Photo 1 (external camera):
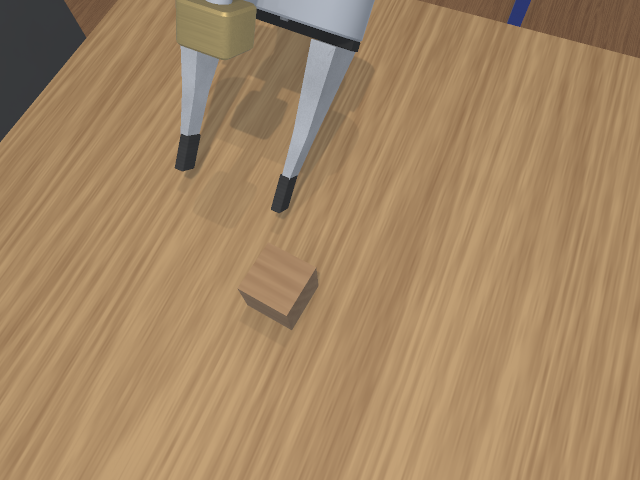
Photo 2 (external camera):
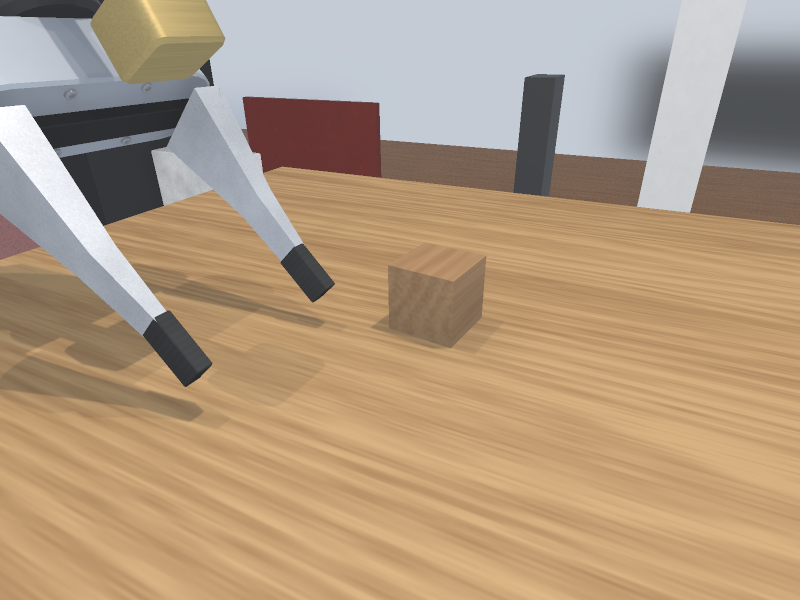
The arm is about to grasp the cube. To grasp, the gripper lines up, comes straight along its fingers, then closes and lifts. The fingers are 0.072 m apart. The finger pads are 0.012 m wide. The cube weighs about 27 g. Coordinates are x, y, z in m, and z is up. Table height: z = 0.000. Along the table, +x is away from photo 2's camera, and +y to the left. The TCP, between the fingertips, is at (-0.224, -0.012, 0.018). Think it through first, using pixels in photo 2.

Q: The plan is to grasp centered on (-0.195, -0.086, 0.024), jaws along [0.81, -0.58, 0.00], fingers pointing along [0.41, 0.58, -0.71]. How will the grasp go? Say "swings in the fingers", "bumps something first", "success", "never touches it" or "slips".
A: Open fingertips: (388, 316) and (467, 262)
Their height above the table: 0.024 m
Way in: clear.
The fingers overlap it by 0.020 m from their tips.
Width at the pads: 0.035 m
Once gripped, the pads press on it head-on.
Weight: about 27 g
Center of mass: (437, 292)
The pads can hold that.
Answer: success
